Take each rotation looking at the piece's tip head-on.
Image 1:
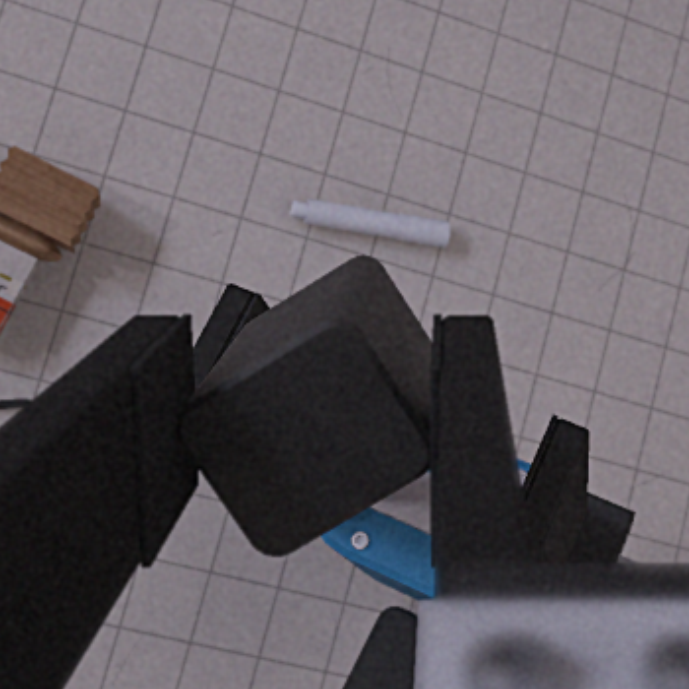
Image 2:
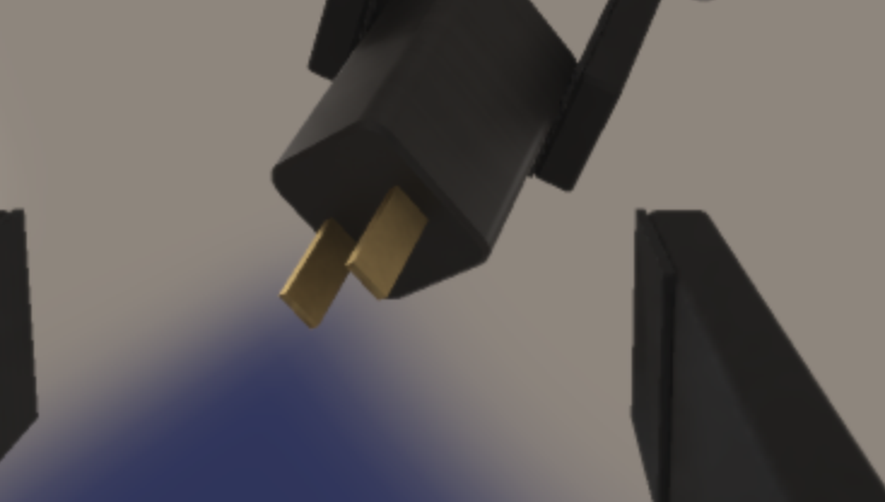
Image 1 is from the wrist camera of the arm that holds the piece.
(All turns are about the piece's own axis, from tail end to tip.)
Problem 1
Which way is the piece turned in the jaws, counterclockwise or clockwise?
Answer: clockwise
